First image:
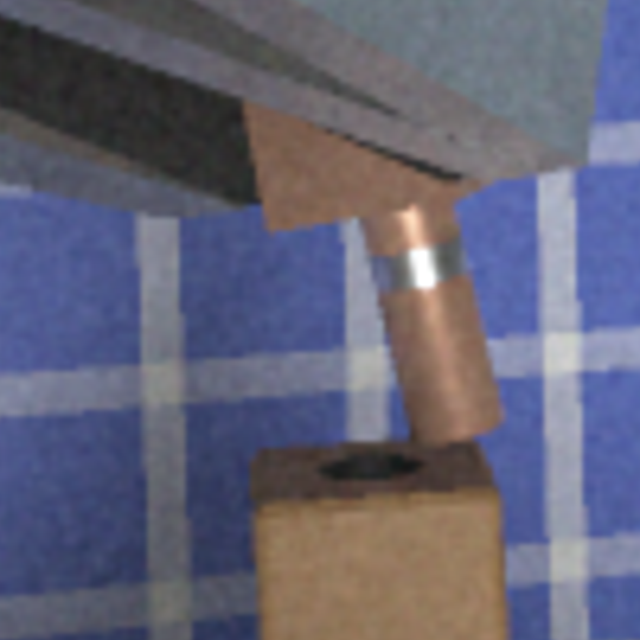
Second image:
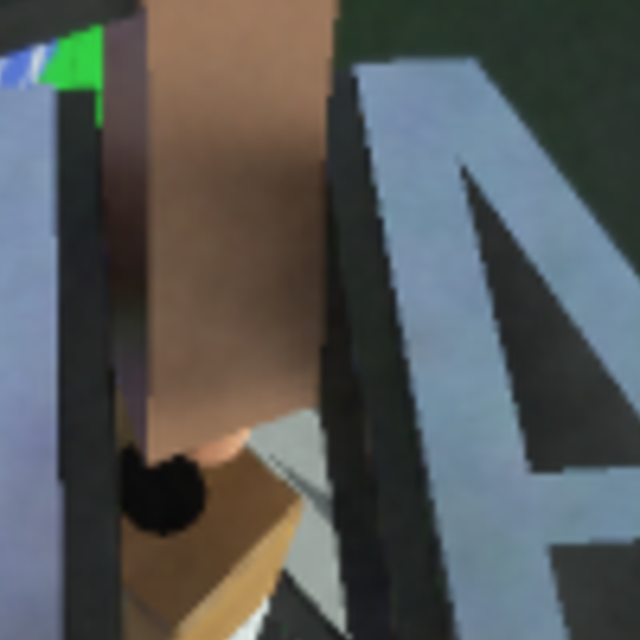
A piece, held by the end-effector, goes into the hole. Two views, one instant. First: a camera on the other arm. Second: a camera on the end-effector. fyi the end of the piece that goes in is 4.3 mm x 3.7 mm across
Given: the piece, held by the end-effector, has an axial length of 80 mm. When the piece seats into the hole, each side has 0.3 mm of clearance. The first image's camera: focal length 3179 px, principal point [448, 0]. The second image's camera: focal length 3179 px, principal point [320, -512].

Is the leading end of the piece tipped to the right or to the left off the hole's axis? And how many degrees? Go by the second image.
5° right

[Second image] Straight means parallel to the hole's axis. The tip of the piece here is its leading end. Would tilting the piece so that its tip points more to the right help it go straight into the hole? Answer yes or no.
no

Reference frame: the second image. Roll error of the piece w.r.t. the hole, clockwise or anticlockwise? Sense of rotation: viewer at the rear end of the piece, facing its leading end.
clockwise

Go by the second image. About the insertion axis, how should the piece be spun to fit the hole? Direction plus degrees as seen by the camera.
CCW 29°

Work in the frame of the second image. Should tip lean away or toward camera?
toward

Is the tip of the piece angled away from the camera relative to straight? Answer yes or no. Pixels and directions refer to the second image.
yes

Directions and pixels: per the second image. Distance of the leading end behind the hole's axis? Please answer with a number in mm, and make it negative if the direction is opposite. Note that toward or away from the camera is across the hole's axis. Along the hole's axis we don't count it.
3

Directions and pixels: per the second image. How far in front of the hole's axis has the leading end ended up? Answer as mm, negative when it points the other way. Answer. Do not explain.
-3
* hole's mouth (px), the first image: [371, 467]
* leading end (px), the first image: [458, 431]
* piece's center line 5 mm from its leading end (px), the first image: [428, 304]
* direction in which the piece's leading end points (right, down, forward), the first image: [0.23, 0.97, 0.07]
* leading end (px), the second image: [209, 425]
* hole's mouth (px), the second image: [161, 491]
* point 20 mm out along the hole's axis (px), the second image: [221, 287]
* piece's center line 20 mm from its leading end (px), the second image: [211, 268]
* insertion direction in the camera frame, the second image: [-0.16, 0.65, 0.74]
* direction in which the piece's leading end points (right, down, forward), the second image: [-0.03, 0.56, 0.83]
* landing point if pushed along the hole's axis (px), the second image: [206, 435]
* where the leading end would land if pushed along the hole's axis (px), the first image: [460, 459]

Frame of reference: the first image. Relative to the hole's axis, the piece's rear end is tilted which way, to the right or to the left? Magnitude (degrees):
10° left
